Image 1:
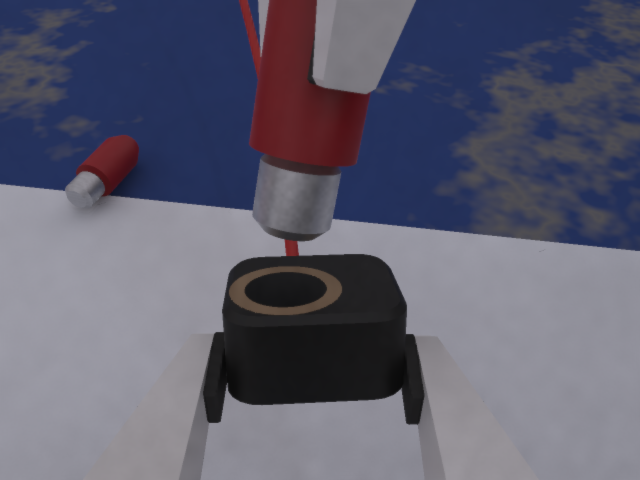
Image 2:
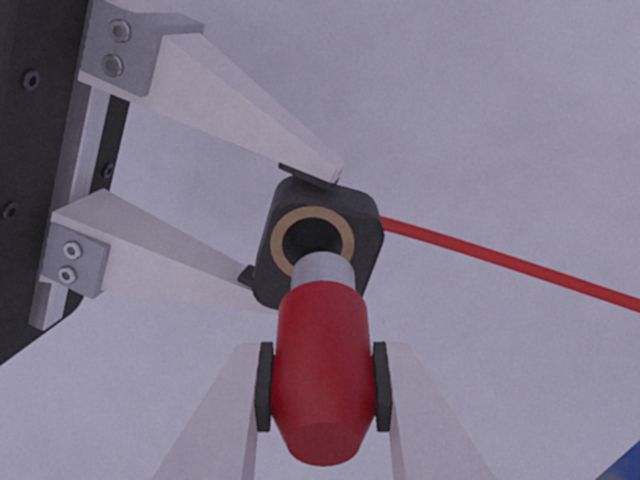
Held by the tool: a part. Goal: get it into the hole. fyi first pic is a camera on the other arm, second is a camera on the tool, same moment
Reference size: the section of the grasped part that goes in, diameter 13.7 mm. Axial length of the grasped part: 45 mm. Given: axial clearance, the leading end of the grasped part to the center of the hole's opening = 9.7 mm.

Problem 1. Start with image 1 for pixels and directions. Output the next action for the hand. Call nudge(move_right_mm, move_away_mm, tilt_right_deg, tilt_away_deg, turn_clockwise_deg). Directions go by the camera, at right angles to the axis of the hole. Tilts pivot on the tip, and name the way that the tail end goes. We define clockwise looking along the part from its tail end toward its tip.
nudge(-1.0, -2.6, -11, -2, 0)
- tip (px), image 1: [289, 231]
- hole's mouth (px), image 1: [285, 288]
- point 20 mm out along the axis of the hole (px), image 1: [282, 177]
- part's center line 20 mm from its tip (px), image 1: [309, 116]
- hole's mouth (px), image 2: [312, 245]
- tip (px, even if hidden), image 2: [322, 270]
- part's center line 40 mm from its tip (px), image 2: [323, 421]
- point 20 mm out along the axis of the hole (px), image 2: [313, 287]
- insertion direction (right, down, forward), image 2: [-0.02, -0.43, 0.90]
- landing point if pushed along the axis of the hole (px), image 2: [321, 251]
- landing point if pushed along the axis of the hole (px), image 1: [291, 282]
